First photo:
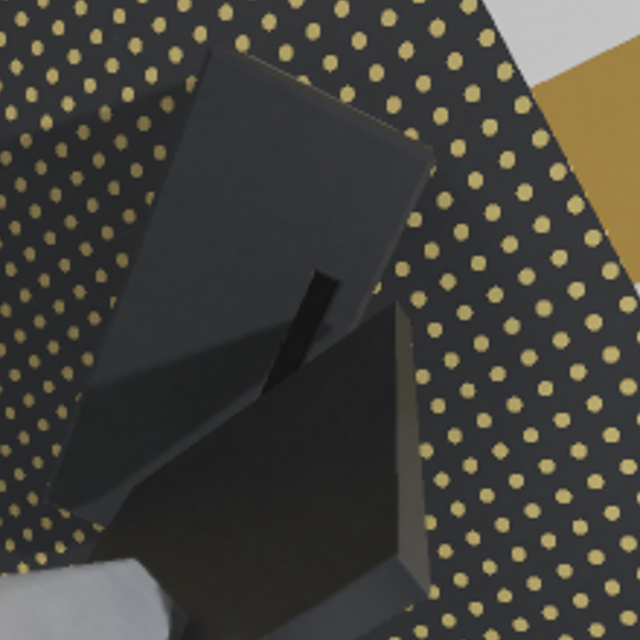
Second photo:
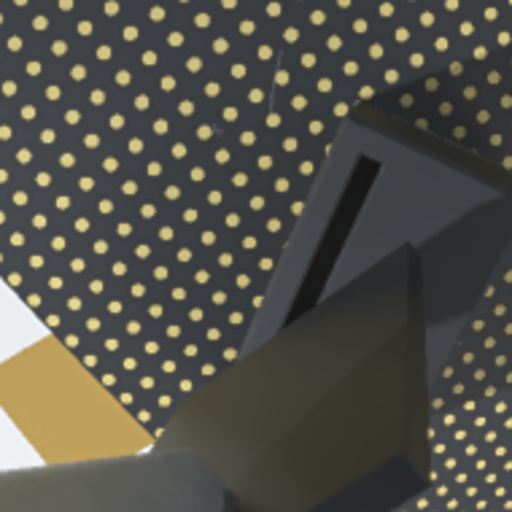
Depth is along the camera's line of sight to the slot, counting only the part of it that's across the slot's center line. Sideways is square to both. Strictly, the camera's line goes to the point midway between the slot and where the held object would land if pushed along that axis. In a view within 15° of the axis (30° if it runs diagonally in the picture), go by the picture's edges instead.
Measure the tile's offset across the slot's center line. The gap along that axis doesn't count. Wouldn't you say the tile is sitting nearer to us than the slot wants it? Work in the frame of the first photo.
Yes

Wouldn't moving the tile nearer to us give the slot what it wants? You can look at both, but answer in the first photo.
No

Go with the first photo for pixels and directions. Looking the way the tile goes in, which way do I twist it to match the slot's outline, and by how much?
Counterclockwise, 29°
